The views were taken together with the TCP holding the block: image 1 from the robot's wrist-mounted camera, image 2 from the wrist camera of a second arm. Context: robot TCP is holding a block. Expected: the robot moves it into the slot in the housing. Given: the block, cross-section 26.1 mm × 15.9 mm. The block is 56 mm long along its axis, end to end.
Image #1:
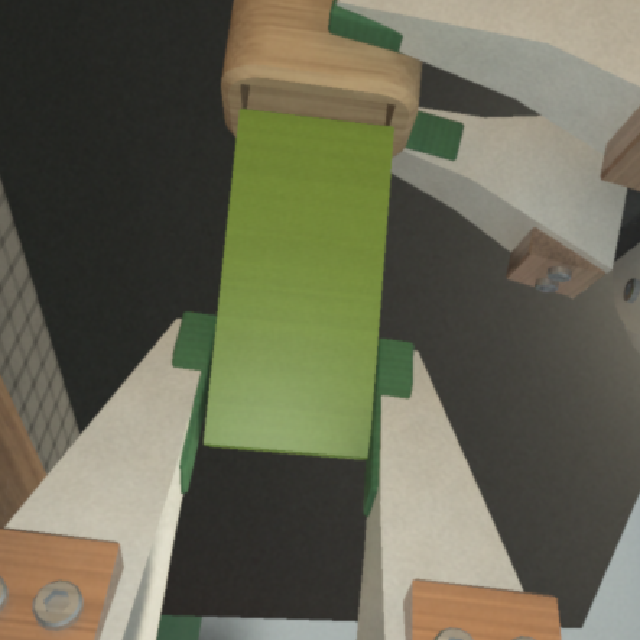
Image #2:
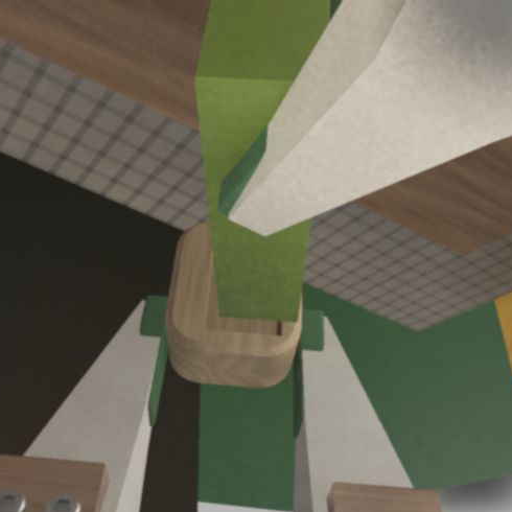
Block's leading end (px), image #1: (314, 136)
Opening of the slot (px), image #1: (315, 118)
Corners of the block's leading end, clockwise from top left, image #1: (239, 107), (394, 126), (380, 161), (242, 145)
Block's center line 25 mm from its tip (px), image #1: (301, 272)
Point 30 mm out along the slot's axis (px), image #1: (297, 274)
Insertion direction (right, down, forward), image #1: [0.11, -0.97, 0.22]
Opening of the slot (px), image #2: (246, 279)
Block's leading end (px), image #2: (263, 267)
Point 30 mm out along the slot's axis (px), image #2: (257, 181)
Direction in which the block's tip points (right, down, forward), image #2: [0.01, 0.52, 0.86]
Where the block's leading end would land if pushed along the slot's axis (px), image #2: (261, 282)
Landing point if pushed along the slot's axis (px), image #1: (317, 109)
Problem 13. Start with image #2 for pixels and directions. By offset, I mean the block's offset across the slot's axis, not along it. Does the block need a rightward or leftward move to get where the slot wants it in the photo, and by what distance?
Leftward, 3.4 mm
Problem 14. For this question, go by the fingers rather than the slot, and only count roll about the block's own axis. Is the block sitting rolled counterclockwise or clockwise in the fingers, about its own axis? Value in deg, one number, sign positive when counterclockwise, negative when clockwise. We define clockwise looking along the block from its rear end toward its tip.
-1
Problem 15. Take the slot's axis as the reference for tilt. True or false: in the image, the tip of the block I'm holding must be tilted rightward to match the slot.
False
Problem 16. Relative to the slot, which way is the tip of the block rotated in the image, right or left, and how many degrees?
Right, 4 degrees
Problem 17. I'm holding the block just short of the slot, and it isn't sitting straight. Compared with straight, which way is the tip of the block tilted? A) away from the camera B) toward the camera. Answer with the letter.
A
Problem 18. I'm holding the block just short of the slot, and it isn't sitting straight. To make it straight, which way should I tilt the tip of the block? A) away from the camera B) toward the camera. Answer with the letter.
B
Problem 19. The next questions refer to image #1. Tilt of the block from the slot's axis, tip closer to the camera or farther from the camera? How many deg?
4 degrees closer
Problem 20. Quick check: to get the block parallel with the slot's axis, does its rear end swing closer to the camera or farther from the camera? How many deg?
4 degrees closer
